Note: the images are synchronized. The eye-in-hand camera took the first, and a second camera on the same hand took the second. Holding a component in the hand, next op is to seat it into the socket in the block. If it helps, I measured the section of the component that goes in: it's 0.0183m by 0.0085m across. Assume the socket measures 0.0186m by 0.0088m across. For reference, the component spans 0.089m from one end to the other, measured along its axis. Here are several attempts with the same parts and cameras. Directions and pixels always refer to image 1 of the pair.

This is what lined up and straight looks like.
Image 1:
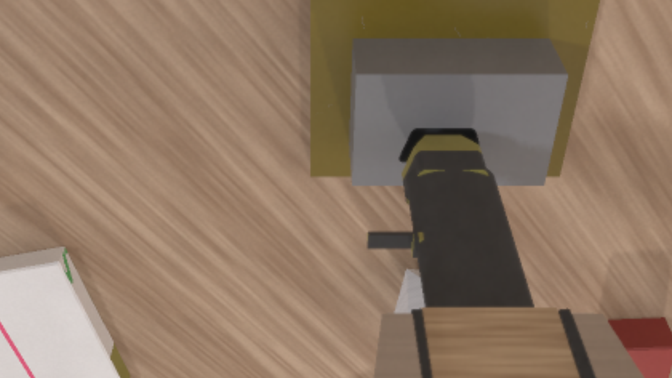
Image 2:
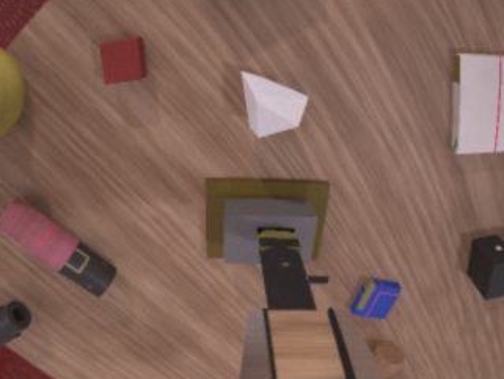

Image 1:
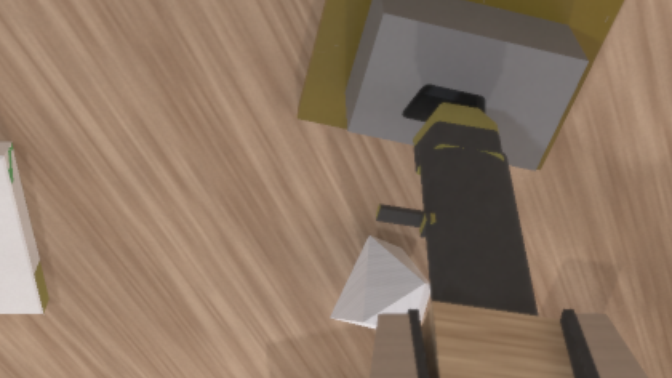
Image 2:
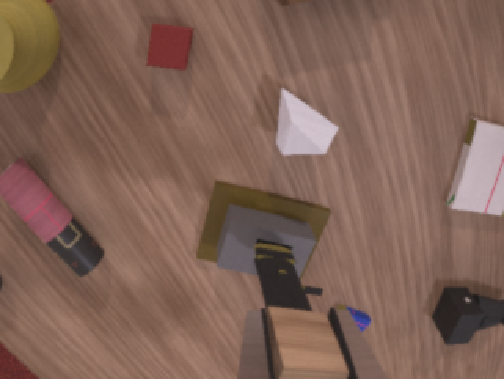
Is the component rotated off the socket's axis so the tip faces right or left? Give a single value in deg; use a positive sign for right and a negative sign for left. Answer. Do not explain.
4
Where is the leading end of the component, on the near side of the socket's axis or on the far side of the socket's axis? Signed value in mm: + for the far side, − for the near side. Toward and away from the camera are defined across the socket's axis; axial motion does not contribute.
1.6
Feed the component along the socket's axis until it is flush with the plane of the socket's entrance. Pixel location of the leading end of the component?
(456, 112)

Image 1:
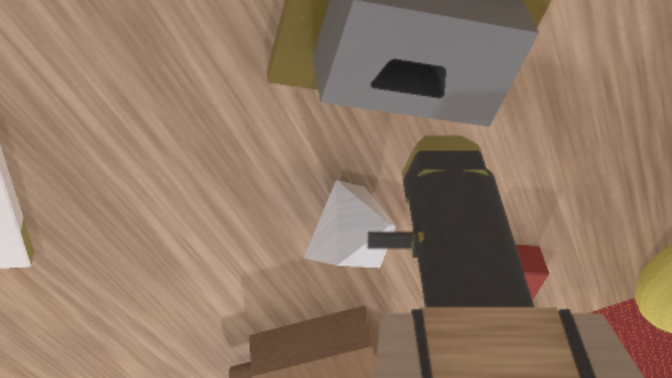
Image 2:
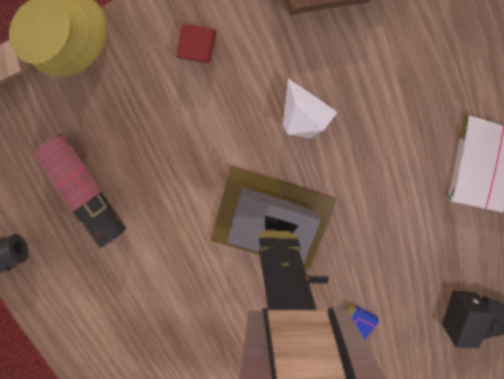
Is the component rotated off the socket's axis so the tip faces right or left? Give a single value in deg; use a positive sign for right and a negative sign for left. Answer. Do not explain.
2
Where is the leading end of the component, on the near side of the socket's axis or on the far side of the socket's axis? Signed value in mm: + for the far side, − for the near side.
4.0
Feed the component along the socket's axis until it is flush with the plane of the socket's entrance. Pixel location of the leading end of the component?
(424, 88)

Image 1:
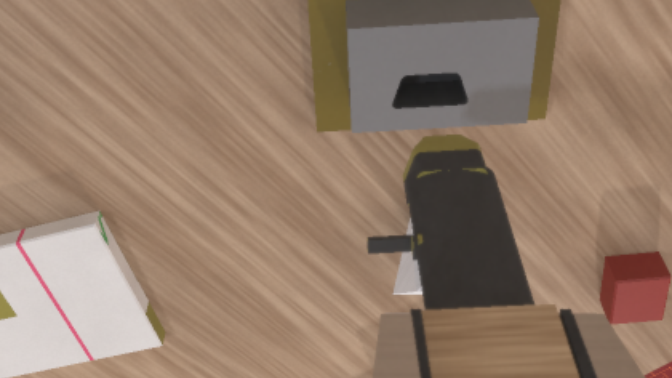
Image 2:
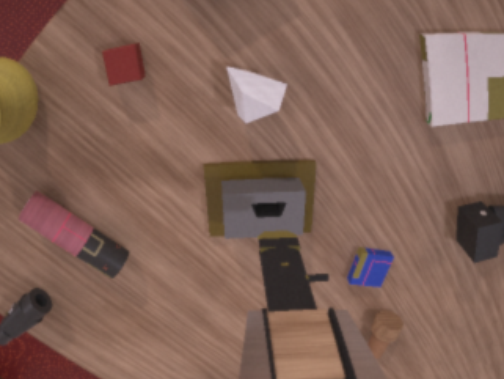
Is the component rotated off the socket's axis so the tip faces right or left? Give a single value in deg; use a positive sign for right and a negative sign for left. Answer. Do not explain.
0
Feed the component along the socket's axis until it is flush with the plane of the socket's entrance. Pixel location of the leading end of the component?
(429, 90)

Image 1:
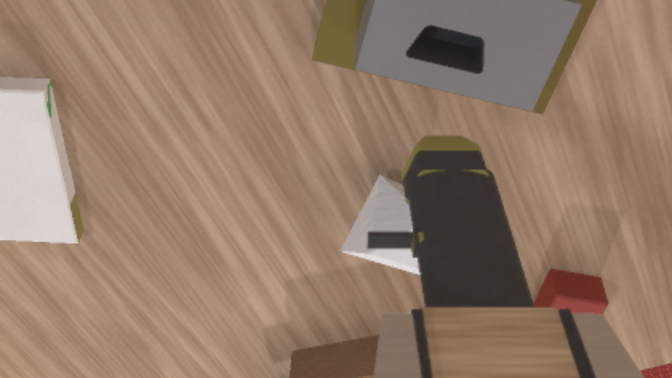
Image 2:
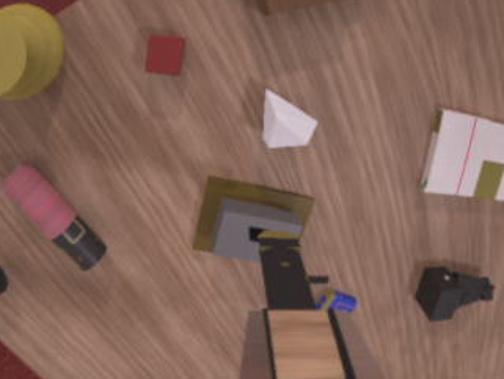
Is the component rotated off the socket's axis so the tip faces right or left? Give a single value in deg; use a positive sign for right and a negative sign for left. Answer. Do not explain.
-4
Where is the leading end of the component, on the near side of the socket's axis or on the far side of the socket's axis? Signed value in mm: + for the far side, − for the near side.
11.8
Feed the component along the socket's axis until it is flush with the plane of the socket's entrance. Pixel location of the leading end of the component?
(437, 97)
